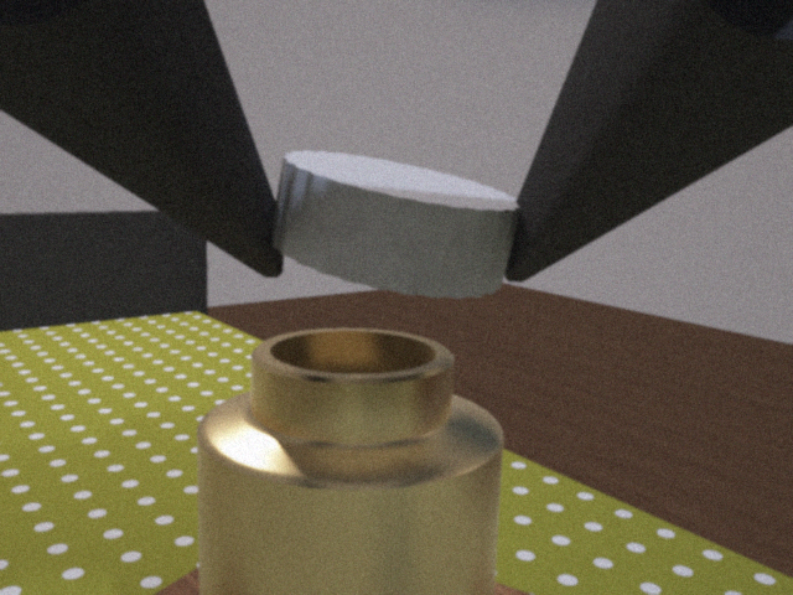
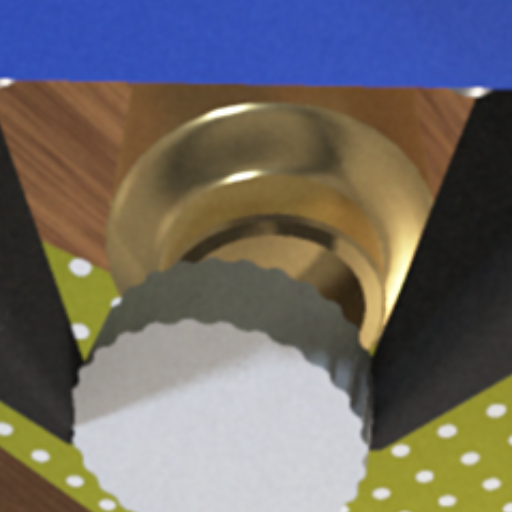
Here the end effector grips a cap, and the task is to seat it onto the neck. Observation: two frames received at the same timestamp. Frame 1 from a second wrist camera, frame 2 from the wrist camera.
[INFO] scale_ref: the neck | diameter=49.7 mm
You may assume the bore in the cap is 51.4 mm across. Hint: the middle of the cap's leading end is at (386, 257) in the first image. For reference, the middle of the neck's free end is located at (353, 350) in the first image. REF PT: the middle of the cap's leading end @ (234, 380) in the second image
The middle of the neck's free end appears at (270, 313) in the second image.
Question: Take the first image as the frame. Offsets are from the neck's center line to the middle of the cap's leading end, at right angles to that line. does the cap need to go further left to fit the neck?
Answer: yes
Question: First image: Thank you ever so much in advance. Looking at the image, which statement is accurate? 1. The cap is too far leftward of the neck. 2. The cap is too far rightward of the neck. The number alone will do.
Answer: 2
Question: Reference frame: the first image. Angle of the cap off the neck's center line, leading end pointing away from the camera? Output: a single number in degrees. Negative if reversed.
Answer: 6
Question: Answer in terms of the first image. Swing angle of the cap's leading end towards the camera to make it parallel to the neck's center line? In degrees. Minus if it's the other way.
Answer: 6
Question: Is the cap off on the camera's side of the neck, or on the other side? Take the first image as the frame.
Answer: the camera's side
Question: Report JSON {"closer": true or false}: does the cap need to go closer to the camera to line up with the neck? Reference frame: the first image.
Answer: {"closer": false}
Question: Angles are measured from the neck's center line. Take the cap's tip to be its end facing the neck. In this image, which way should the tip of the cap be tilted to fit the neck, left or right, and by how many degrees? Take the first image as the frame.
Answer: Right, 10 degrees
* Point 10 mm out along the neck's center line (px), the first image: (354, 310)
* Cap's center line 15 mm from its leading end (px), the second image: (218, 431)
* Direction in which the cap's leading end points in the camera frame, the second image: [0.20, -0.69, 0.70]
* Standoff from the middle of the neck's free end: 23.7 mm
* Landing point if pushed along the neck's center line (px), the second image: (236, 301)
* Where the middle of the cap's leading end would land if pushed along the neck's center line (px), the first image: (383, 354)
